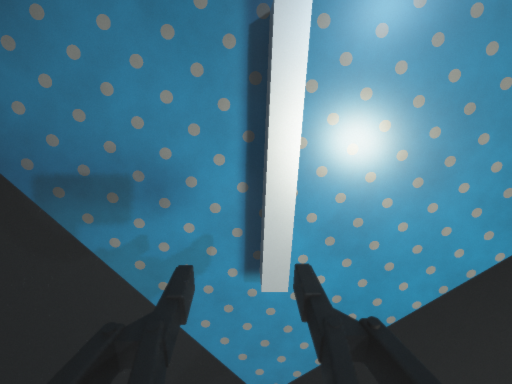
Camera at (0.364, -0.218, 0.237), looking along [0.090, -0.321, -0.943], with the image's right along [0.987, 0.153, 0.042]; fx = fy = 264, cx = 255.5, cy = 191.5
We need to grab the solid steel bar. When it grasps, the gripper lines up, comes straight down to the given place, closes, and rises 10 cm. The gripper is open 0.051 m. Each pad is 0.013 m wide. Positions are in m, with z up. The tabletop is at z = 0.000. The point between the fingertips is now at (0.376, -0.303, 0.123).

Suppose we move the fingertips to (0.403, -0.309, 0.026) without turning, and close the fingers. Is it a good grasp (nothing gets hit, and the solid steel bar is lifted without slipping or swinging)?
No
